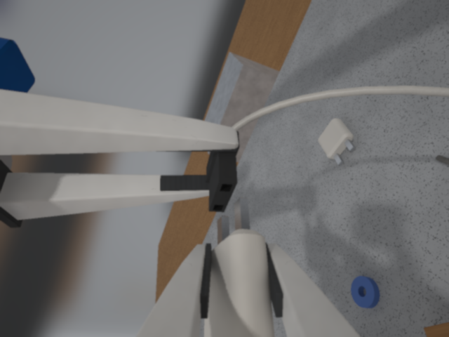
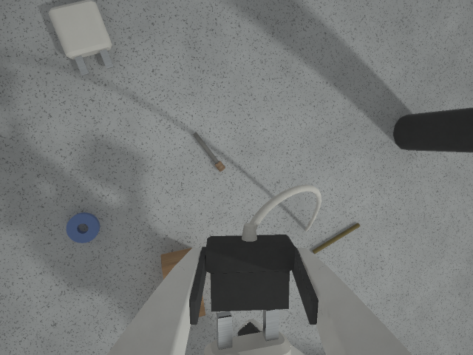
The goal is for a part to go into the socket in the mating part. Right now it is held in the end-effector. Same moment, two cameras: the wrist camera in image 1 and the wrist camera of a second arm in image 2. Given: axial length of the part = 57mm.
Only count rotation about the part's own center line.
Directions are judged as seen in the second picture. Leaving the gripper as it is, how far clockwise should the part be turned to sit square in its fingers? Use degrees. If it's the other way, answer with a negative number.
22

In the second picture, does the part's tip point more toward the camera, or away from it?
Toward

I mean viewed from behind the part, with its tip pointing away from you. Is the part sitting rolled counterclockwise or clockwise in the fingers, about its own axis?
Clockwise
